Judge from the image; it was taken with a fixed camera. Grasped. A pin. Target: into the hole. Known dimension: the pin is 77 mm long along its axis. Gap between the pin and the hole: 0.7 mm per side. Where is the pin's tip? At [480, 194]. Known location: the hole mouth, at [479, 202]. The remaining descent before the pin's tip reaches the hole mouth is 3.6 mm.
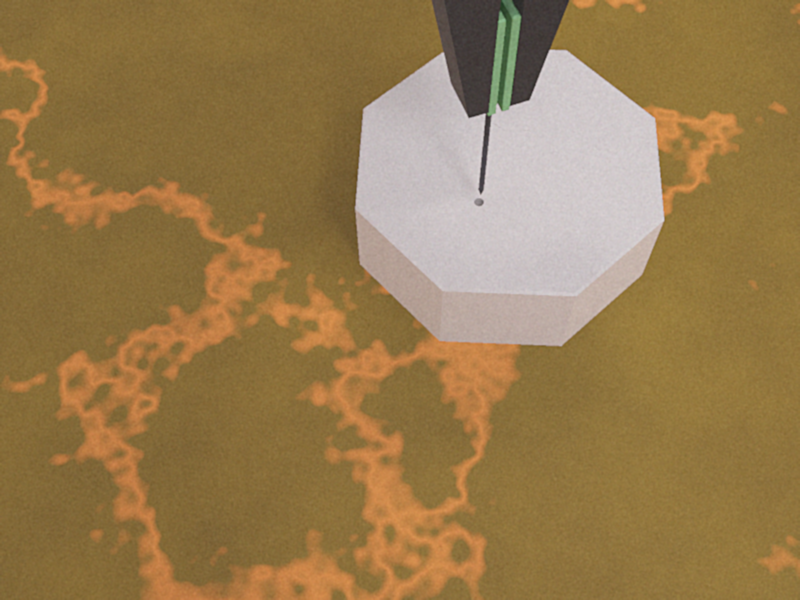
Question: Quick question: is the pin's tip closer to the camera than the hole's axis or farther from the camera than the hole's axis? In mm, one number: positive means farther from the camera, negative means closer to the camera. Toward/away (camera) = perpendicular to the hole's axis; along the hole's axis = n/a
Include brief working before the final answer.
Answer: Bottom at [480, 194], hole at [479, 202]
Gap along the axis ≈ 3.6 mm
Pushed straight in, it lands at [479, 200]
Its miss has a component of 1.2 px farther from the camera
Scale that way ≈ 2.59 px/mm
Offset = 1.2 / 2.59 = 0.5 mm
Answer: 0.5
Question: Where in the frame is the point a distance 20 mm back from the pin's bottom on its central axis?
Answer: [484, 156]
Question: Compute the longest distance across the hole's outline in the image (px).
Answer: 10
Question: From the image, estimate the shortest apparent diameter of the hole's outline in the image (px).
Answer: 8
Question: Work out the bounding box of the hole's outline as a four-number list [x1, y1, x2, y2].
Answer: [474, 197, 484, 206]
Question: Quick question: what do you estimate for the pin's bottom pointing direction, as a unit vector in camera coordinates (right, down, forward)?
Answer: [0.01, 0.49, 0.87]
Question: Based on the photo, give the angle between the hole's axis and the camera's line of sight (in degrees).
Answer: 34
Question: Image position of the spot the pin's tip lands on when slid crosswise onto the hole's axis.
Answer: [479, 195]
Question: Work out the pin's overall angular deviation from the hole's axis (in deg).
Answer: 1
